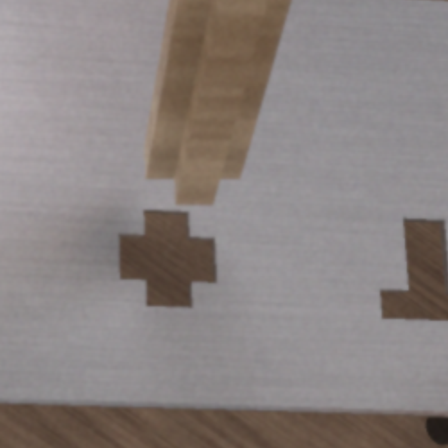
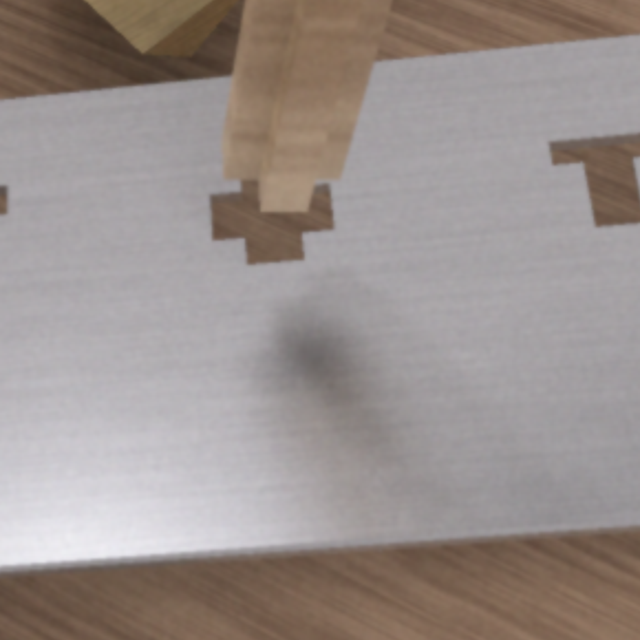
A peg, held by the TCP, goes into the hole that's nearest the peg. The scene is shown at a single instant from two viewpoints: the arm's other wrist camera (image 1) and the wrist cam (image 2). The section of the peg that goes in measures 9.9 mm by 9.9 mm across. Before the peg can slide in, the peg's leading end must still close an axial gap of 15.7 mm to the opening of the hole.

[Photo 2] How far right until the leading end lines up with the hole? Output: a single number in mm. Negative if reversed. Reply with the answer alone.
-1
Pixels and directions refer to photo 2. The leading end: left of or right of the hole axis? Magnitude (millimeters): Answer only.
Right, 1 mm
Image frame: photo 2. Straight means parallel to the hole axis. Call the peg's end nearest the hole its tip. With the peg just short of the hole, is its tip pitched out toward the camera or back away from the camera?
Back away from the camera
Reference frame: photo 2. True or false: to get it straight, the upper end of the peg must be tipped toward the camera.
False
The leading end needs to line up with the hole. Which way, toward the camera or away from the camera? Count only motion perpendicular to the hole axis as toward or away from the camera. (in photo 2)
Away
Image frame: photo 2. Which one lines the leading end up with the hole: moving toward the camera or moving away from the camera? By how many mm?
Away, 6 mm
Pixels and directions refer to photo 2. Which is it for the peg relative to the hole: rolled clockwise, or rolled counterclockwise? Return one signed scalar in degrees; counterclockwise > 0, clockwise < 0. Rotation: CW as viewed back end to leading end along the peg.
-1
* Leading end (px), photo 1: [191, 165]
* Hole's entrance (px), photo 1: [167, 258]
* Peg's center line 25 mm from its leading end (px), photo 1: [219, 41]
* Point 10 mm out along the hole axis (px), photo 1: [192, 234]
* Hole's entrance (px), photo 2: [271, 211]
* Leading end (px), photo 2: [280, 162]
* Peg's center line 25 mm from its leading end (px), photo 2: [314, 10]
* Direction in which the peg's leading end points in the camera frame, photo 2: [0.00, 0.46, 0.89]
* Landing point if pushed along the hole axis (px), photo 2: [291, 263]
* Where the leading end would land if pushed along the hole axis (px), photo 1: [153, 207]
